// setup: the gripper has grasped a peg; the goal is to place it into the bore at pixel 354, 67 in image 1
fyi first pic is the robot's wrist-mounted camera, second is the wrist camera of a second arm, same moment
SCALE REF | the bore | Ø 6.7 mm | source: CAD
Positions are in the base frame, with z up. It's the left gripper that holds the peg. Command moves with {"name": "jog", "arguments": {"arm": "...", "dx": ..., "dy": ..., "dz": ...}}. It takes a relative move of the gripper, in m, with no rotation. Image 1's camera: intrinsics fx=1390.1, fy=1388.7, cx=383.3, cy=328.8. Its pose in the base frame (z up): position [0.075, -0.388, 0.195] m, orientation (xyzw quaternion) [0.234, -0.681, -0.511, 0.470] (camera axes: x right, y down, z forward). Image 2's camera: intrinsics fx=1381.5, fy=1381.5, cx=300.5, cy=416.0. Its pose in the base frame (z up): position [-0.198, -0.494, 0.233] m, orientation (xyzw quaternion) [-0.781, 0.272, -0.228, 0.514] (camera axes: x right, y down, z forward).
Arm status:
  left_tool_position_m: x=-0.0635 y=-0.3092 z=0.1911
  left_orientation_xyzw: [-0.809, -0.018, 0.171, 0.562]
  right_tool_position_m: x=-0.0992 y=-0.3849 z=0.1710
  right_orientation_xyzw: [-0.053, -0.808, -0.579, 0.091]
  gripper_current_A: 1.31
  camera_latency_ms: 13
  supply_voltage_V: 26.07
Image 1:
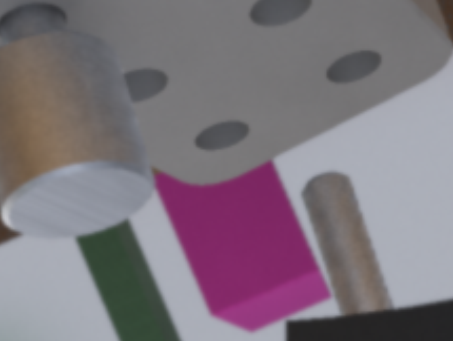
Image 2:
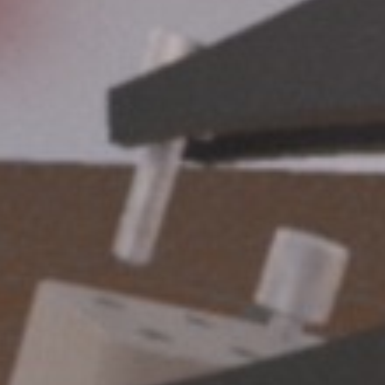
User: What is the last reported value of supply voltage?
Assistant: 26.07 V
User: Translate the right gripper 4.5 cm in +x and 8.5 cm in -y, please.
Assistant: {"name": "jog", "arguments": {"arm": "right", "dx": 0.0450, "dy": -0.0850, "dz": 0.0000}}
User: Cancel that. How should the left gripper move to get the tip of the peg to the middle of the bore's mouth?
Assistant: {"name": "jog", "arguments": {"arm": "left", "dx": -0.0007, "dy": -0.0092, "dz": -0.0101}}
